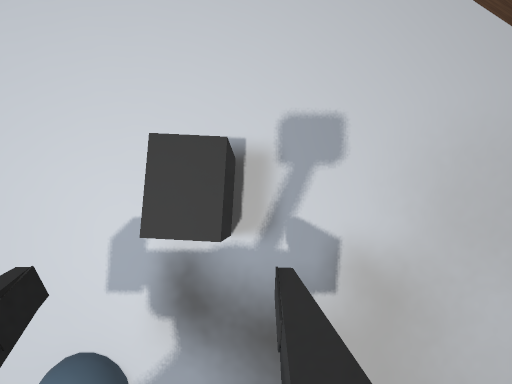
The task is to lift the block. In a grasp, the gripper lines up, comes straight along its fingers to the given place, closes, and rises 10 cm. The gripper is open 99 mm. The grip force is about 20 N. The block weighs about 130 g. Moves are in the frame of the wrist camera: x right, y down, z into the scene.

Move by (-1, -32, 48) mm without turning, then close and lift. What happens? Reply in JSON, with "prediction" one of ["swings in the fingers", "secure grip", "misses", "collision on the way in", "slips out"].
{"prediction": "secure grip"}

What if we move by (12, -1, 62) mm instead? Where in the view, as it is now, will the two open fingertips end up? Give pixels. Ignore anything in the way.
(134, 248) and (287, 248)
